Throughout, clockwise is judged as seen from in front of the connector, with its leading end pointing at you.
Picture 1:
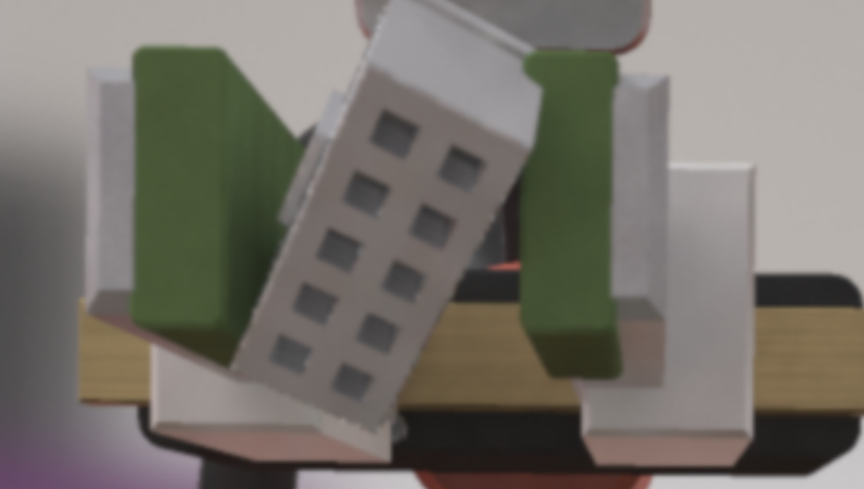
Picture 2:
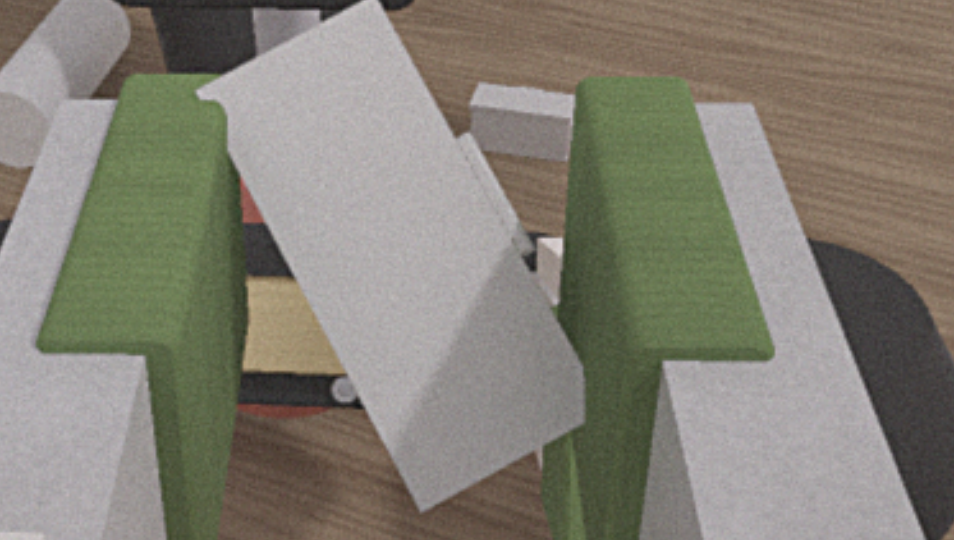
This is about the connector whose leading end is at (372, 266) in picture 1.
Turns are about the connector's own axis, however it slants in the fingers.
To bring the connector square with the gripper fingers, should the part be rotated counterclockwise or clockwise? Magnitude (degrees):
Counterclockwise, 29.1 degrees
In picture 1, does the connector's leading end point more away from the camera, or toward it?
Toward
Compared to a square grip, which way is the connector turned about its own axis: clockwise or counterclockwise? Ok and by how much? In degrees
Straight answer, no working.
Clockwise, 29.1 degrees
